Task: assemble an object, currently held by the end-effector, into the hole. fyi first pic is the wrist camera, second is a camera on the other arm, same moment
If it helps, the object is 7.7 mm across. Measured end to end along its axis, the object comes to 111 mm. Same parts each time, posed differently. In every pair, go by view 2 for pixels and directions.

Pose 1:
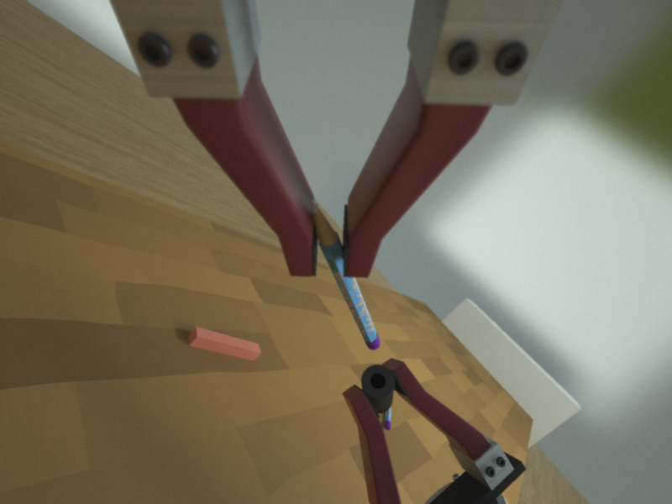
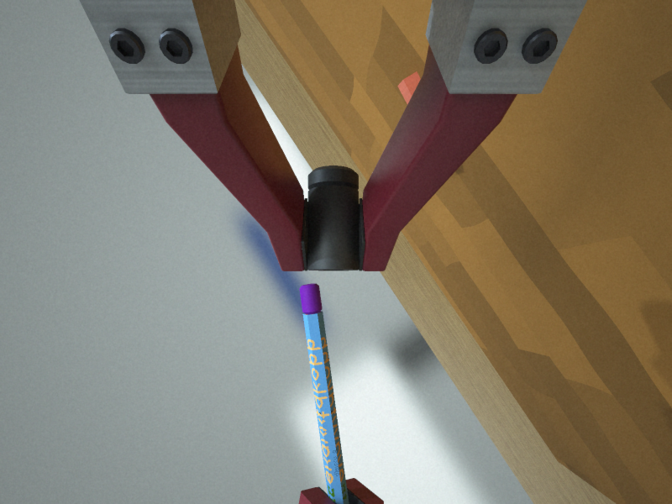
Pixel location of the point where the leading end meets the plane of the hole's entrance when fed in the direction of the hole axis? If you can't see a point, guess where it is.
(308, 271)

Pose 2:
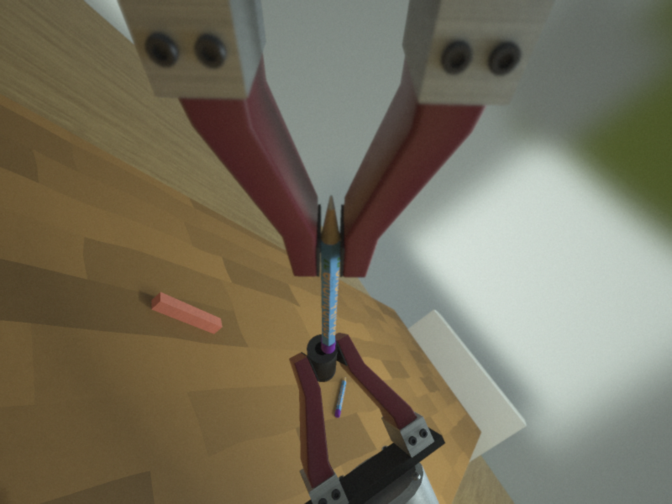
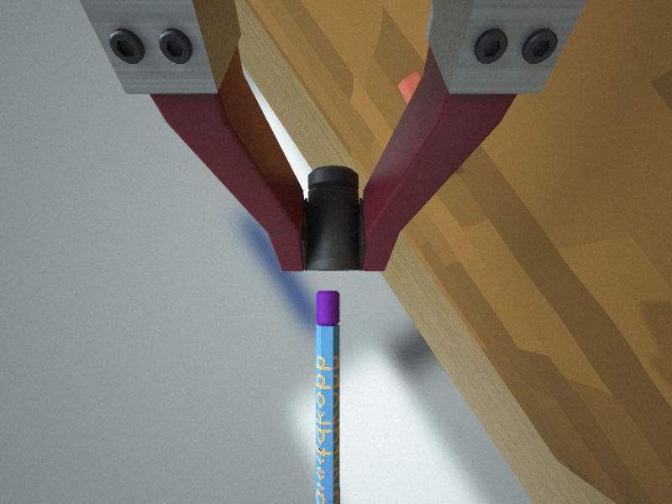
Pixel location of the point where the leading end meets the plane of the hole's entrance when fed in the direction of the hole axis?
(327, 269)

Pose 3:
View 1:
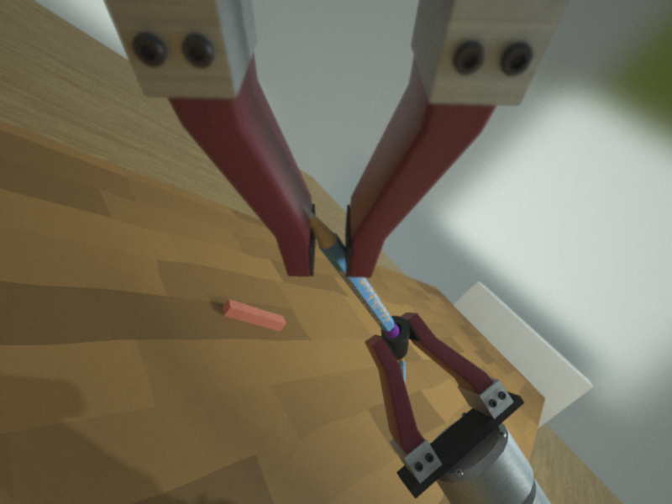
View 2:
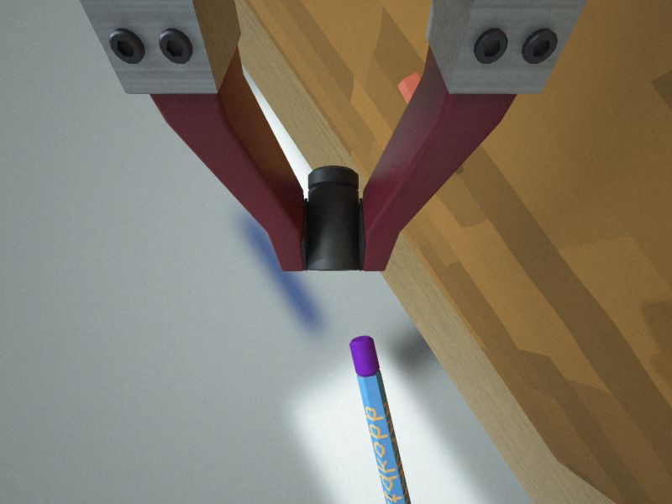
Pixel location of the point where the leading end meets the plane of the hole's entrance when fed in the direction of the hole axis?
(360, 269)

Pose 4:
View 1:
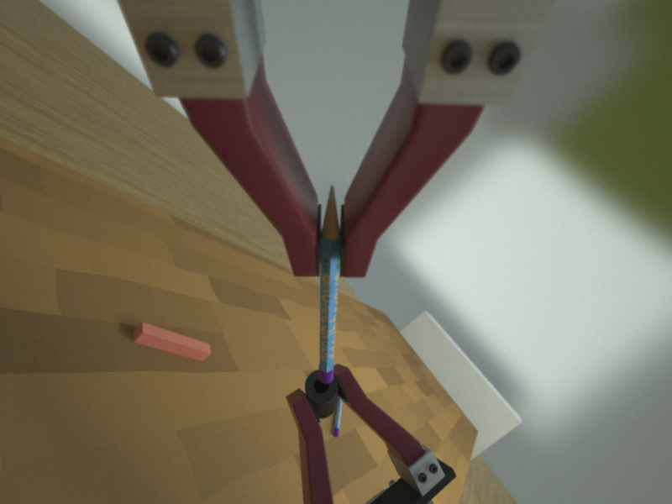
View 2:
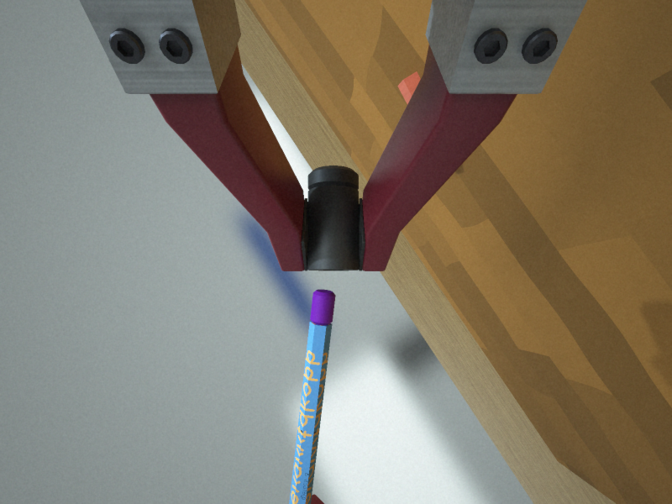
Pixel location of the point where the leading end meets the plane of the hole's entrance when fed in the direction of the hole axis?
(324, 270)

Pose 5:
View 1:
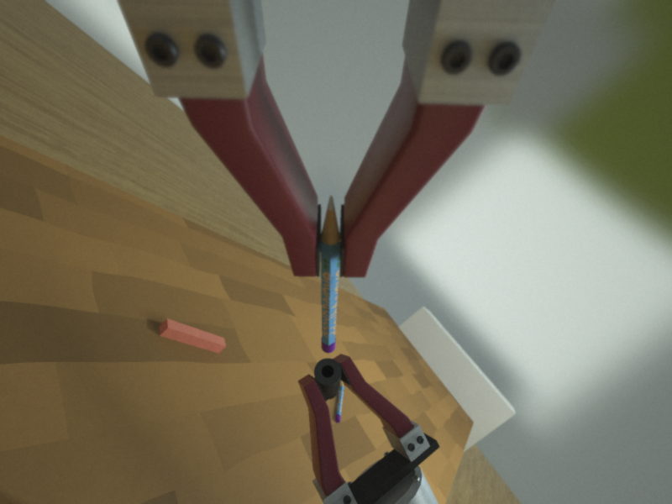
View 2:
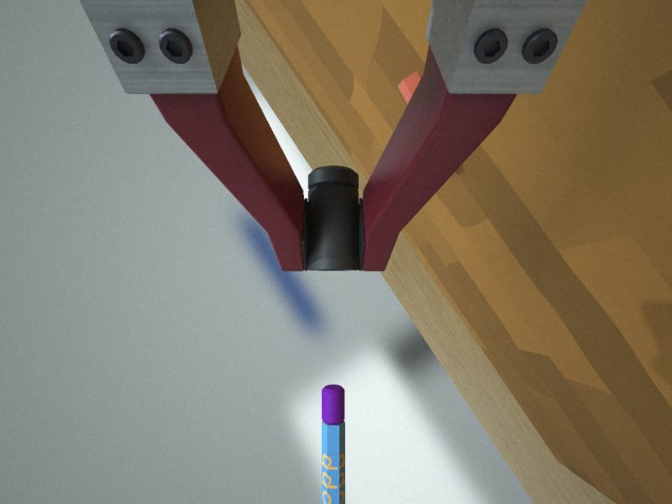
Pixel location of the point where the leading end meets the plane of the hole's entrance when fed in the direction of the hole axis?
(333, 270)
